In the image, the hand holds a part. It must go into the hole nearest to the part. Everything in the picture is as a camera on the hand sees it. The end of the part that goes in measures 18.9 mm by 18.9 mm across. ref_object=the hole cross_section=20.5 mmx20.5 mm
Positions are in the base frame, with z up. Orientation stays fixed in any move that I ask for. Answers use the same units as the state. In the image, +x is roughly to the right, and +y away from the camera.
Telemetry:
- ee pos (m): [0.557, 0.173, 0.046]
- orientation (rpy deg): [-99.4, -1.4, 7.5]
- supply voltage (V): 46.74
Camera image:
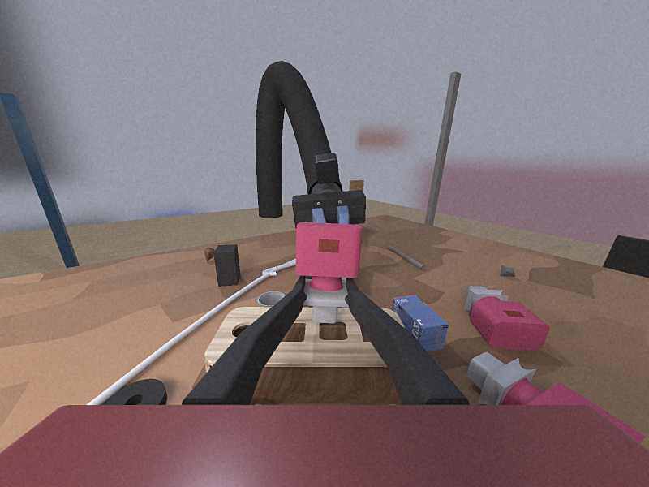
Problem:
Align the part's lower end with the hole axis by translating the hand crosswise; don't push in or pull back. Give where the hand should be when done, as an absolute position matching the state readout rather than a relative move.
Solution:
[0.564, 0.169, 0.046]
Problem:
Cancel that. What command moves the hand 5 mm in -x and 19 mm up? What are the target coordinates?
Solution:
[0.552, 0.173, 0.065]
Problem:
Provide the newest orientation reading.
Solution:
[-99.4, -1.4, 7.5]
